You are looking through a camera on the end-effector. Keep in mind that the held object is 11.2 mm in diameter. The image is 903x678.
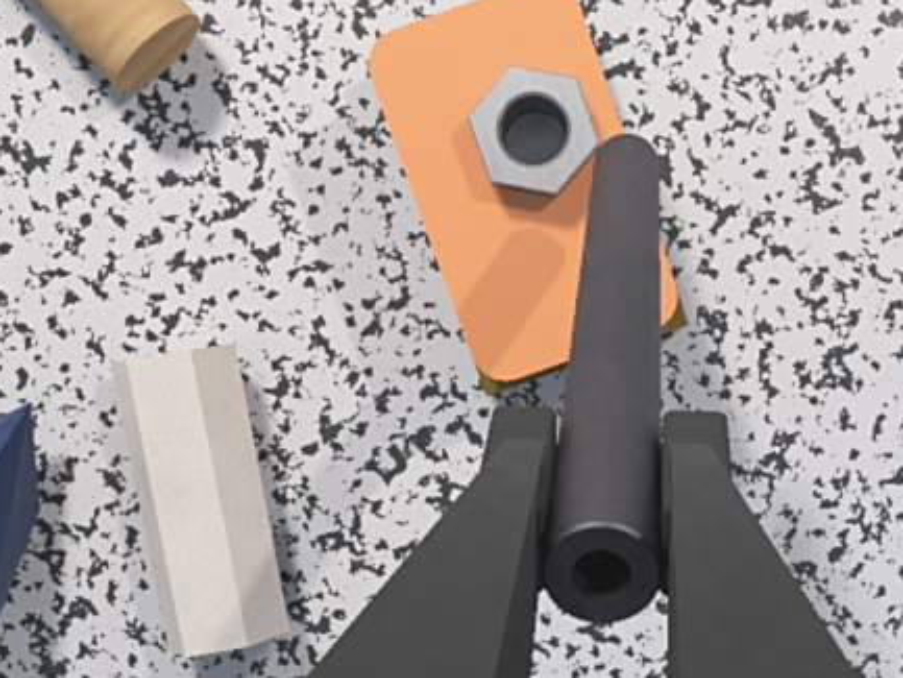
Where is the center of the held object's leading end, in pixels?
(626,166)
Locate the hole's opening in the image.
(533,129)
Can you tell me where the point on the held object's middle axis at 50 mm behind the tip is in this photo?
(620,271)
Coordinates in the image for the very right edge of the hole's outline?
(567,129)
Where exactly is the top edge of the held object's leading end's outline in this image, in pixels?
(626,133)
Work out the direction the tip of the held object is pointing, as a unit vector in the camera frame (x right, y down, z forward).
[0.02, -0.49, 0.87]
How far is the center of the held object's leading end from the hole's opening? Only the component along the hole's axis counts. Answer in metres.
Hard to tell from nearly end-on: probably 0.013 to 0.042 m. A look from the side would settle it.
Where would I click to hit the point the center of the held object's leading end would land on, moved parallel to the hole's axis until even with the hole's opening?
(622,180)
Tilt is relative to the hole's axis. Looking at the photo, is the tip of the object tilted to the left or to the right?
To the right.
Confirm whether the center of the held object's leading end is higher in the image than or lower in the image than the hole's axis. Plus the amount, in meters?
Lower, 0.009 m
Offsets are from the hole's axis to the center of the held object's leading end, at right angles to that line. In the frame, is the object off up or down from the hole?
down
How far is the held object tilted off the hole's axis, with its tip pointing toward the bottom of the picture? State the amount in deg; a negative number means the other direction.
-22.7
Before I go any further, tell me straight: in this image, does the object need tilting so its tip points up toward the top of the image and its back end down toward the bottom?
No
